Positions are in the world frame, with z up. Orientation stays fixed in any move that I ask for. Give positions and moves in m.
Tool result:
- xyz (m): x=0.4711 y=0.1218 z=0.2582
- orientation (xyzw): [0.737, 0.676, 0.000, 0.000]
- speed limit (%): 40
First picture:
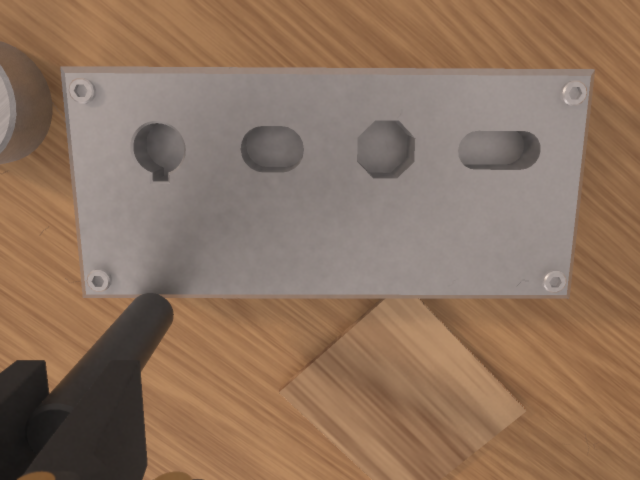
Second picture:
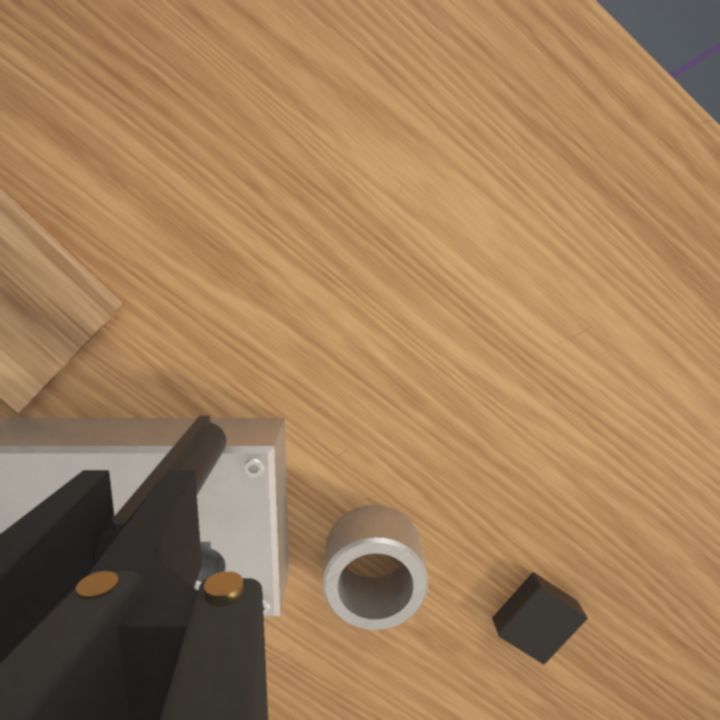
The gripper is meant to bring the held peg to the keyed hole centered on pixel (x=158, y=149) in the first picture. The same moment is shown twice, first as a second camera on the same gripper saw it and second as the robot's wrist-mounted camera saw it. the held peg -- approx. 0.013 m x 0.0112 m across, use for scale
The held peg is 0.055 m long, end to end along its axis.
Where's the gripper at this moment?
x=0.4711 y=0.1218 z=0.2582

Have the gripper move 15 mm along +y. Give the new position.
x=0.4711 y=0.1368 z=0.2582
